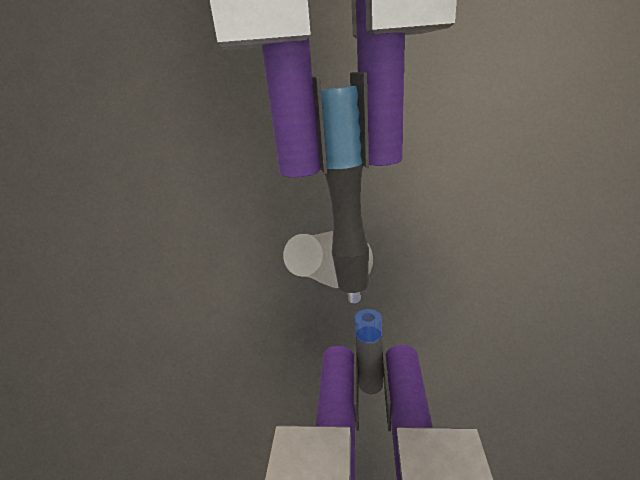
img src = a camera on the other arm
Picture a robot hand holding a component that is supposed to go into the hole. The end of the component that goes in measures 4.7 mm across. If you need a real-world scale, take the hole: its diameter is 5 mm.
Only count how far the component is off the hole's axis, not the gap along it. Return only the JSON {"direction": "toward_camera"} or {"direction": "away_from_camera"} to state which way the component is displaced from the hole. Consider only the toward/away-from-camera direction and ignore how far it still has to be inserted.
{"direction": "away_from_camera"}
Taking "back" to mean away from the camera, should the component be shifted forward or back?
forward
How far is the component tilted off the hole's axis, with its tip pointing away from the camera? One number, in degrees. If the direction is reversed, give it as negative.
-1
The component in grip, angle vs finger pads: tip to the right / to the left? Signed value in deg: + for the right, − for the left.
+1
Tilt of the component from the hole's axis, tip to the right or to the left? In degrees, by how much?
right, 1 deg
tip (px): [354, 300]
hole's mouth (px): [368, 317]
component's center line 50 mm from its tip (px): [343, 171]
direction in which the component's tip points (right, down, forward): [0.11, 0.90, 0.42]
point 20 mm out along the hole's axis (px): [366, 271]
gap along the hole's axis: 4 mm
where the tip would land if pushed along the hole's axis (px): [354, 308]
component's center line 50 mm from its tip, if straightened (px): [346, 172]
